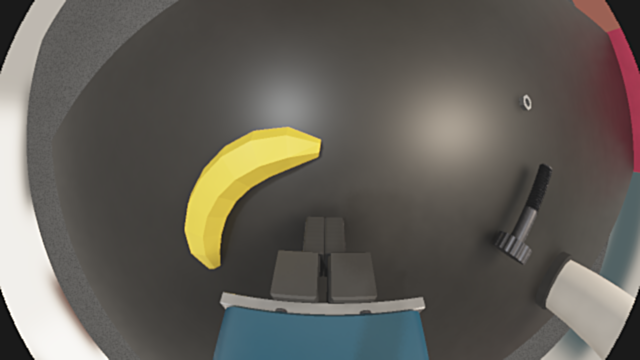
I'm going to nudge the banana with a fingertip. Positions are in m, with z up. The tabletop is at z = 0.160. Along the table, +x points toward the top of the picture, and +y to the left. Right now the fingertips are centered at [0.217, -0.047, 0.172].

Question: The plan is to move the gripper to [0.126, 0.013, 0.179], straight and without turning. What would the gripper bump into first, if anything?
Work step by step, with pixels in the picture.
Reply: Path of the gripper's tip: [324, 230] to [248, 332]
Height above the table: 0.012 m to 0.019 m
Nothing is in the way.
Answer: Nothing
